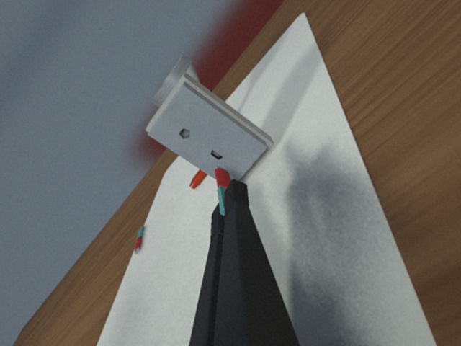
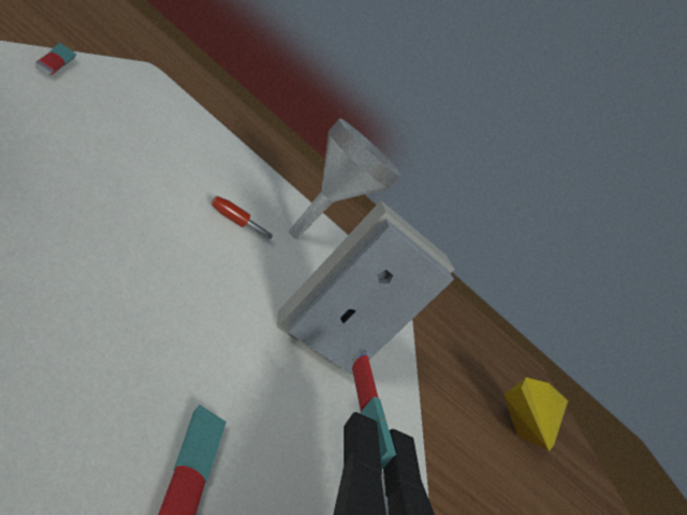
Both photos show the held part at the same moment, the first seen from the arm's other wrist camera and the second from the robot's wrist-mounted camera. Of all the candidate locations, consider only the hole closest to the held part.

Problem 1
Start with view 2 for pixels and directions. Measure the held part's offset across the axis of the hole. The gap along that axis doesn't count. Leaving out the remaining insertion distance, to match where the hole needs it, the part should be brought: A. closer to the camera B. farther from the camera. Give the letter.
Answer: A
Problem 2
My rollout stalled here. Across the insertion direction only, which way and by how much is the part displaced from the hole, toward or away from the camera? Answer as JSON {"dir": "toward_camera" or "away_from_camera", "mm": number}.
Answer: {"dir": "away_from_camera", "mm": 3}
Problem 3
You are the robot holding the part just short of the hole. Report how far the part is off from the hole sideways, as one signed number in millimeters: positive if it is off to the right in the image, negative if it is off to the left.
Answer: +2 mm
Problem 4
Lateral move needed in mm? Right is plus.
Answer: -2 mm
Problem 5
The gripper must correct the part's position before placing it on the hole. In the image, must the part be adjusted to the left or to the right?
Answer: To the left
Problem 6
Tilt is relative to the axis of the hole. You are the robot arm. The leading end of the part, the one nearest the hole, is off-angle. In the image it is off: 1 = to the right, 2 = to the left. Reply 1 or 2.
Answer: 2
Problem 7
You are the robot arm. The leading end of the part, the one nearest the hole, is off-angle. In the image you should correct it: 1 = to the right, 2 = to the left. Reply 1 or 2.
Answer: 1
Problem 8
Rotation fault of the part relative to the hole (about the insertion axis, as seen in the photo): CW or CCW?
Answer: CCW
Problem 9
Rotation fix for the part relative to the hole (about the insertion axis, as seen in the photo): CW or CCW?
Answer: CW
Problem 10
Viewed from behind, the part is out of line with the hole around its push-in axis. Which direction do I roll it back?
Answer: Clockwise
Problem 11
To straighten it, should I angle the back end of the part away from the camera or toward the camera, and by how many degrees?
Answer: Toward the camera, 4 degrees
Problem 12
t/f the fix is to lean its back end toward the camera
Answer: true
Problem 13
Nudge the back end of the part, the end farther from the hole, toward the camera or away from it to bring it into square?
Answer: Toward the camera
